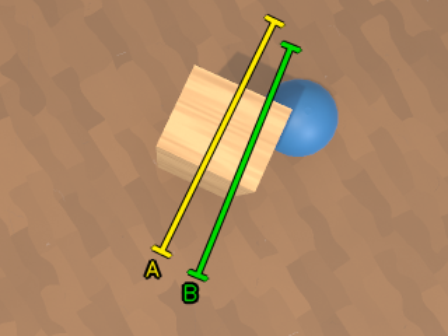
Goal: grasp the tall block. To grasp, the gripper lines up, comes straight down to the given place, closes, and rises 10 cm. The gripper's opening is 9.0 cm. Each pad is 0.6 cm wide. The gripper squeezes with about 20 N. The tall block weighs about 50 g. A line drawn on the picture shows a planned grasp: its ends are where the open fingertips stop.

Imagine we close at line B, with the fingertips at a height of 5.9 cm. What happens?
It's held firmly, and lifts cleanly.
